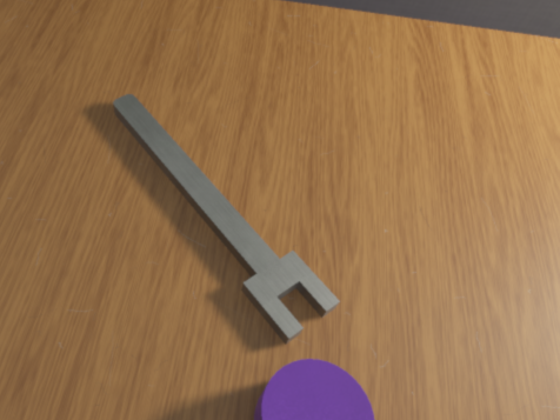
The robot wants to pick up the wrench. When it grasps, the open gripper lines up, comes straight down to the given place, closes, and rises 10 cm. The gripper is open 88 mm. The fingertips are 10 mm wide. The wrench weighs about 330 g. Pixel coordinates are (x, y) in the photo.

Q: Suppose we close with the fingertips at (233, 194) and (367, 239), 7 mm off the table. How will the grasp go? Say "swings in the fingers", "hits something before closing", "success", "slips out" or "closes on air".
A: hits something before closing
